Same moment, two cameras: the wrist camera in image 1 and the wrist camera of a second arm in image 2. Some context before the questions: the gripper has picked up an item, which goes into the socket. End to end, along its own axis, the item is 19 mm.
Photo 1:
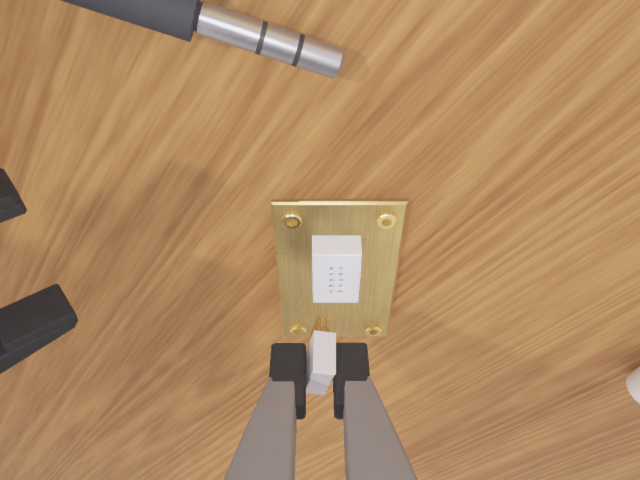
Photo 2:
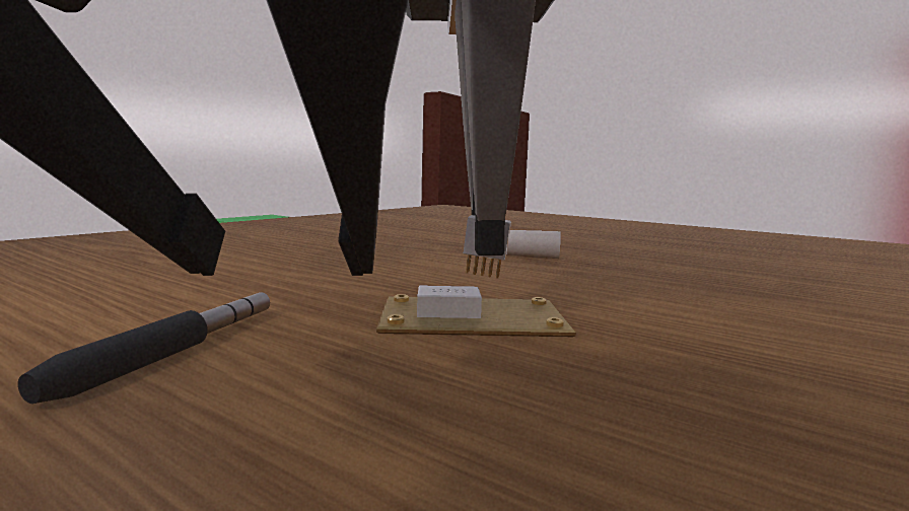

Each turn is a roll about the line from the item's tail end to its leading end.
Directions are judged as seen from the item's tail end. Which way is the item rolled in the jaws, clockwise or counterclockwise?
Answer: Clockwise
